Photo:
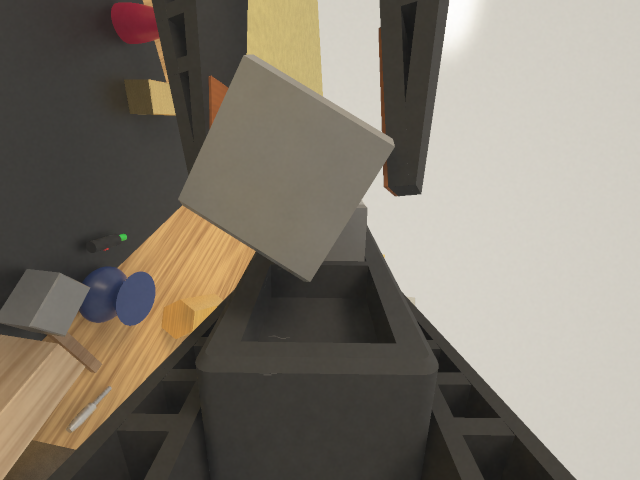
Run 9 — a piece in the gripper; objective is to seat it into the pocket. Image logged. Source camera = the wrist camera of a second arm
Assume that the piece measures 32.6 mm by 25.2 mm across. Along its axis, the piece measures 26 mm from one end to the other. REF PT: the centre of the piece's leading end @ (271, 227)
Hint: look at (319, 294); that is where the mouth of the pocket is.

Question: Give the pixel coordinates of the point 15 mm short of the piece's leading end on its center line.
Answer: (307, 164)

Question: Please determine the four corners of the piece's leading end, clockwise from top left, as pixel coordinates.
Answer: (183, 205), (251, 194), (328, 242), (304, 281)

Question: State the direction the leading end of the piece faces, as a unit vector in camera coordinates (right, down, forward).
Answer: [-0.50, 0.83, 0.25]

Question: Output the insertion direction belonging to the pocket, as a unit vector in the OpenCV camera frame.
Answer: [-0.01, 0.95, 0.31]

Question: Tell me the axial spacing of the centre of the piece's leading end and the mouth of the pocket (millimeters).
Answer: 14.4

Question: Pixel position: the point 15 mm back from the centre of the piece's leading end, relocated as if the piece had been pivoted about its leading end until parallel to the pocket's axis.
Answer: (269, 154)

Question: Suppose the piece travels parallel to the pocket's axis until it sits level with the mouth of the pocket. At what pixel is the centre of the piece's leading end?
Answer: (274, 289)

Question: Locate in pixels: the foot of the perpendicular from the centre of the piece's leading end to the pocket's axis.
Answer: (320, 231)

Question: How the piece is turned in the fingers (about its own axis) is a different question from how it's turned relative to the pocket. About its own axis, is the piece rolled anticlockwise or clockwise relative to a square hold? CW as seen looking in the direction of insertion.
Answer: anticlockwise

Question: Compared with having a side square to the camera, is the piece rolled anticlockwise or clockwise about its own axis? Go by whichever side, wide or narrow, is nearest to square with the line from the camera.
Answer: clockwise

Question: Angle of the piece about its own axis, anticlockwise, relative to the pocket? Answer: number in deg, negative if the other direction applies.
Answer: -11

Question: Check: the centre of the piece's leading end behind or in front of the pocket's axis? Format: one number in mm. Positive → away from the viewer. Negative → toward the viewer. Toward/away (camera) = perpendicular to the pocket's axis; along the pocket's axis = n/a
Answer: +2.9

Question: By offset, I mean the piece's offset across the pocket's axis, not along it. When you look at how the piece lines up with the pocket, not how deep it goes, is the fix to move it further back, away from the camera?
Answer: No

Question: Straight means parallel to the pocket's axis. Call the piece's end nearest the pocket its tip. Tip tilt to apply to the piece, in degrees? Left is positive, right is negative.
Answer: -29°

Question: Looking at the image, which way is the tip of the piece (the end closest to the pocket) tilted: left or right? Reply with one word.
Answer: left
